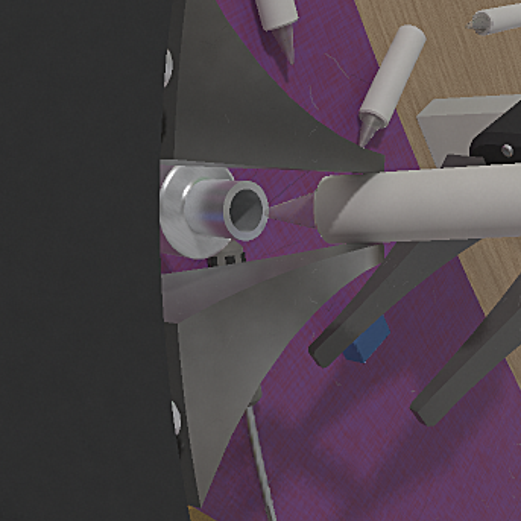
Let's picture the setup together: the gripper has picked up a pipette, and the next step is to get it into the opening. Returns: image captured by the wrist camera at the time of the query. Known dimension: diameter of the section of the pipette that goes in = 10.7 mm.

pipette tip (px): (266, 213)
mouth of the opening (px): (246, 210)
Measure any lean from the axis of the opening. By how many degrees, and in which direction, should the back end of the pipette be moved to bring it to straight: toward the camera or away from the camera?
18°, toward the camera
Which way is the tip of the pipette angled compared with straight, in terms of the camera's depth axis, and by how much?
Toward the camera, 18°
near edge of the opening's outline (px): (229, 209)
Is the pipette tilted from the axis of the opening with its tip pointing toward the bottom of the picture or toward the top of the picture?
down
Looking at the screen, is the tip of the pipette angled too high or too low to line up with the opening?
Too low
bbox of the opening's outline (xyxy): [229, 188, 262, 232]
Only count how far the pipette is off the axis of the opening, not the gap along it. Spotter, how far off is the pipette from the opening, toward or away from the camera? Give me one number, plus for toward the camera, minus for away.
-3 mm
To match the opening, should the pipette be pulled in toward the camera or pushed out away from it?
Pulled in
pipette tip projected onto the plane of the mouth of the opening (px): (256, 212)
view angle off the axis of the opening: 37°
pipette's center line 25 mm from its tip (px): (351, 208)
